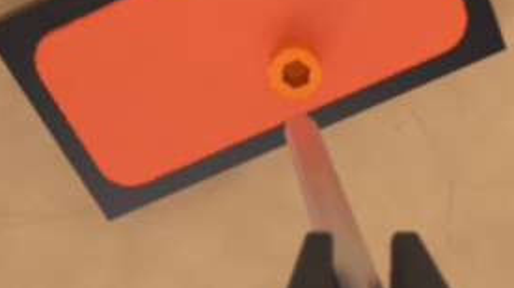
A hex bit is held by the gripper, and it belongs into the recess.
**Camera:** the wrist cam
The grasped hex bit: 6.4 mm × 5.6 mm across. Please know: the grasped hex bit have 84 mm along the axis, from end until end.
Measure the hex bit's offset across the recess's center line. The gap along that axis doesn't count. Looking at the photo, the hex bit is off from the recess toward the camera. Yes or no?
No

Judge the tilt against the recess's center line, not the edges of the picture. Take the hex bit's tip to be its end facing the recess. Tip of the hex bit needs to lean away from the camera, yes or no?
No

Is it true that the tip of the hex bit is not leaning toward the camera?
Yes

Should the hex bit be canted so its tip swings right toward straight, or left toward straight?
Right
